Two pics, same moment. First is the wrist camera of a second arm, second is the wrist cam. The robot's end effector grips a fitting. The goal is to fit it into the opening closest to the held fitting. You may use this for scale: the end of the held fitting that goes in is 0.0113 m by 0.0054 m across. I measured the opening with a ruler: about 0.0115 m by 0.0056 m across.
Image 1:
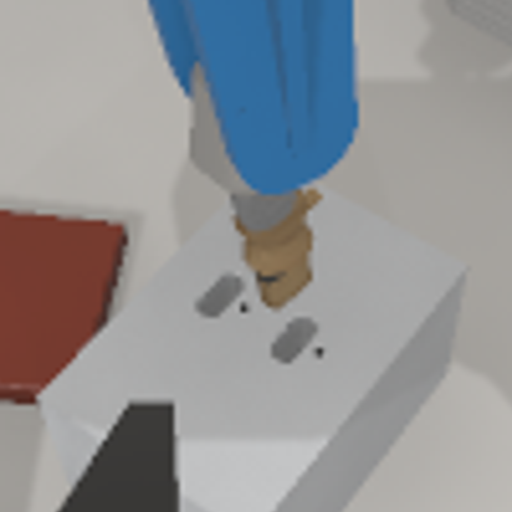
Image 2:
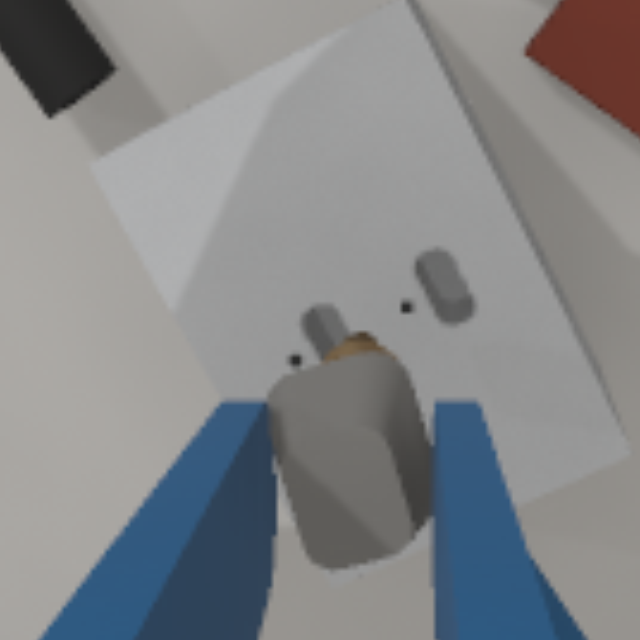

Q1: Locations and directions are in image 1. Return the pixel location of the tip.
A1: (286, 288)

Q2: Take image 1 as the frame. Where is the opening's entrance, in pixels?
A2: (293, 338)

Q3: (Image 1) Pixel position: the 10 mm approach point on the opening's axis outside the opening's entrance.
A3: (293, 309)

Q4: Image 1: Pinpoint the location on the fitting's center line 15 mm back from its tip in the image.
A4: (277, 242)

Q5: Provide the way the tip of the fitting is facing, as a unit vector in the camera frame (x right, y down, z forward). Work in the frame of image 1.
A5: [0.08, 0.50, 0.86]

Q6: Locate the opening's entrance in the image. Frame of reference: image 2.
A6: (332, 342)

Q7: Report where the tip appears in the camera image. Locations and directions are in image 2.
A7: (366, 370)

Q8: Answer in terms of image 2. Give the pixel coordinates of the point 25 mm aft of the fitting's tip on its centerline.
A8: (359, 412)

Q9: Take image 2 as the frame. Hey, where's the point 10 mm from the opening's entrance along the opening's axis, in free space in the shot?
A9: (326, 363)

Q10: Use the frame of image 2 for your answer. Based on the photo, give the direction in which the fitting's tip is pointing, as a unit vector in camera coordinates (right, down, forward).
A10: [0.00, -0.22, 0.98]

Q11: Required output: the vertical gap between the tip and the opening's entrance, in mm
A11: 9.1

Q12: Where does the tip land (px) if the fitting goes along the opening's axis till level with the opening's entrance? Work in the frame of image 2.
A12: (370, 352)

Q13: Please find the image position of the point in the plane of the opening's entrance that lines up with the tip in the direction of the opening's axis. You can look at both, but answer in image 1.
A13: (287, 315)

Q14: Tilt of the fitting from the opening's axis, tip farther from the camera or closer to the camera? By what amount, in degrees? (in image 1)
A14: 1° farther

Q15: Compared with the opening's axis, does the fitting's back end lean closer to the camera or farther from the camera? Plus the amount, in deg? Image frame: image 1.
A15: 1° closer

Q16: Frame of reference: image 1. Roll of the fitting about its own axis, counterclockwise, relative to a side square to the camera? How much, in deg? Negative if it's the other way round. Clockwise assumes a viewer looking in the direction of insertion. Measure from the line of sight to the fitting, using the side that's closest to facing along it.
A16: 33

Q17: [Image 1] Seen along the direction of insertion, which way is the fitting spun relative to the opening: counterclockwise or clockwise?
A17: It's spun clockwise.

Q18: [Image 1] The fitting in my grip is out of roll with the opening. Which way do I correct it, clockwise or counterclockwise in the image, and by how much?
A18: Counterclockwise, by 11°.

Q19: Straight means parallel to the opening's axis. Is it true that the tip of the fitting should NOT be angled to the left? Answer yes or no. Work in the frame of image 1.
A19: no

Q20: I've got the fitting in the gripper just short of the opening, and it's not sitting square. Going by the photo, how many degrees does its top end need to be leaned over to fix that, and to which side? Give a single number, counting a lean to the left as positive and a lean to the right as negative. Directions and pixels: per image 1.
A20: -6°

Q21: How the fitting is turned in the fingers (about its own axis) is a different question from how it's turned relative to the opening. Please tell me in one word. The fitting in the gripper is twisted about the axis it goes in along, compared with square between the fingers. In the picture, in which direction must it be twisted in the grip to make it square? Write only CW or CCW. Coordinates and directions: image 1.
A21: CW

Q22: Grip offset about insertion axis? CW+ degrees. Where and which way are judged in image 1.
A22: -16°

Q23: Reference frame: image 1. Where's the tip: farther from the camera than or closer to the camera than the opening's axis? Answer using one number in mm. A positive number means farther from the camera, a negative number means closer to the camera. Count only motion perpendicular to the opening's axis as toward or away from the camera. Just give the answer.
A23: 5.5

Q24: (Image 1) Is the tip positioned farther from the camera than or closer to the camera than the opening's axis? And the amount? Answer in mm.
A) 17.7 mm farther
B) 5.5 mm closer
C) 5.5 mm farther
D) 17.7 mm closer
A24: C

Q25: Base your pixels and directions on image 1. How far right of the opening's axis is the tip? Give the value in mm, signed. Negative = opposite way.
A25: -1.2

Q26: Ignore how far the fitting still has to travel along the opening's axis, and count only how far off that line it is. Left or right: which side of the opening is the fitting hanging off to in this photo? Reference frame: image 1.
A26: left
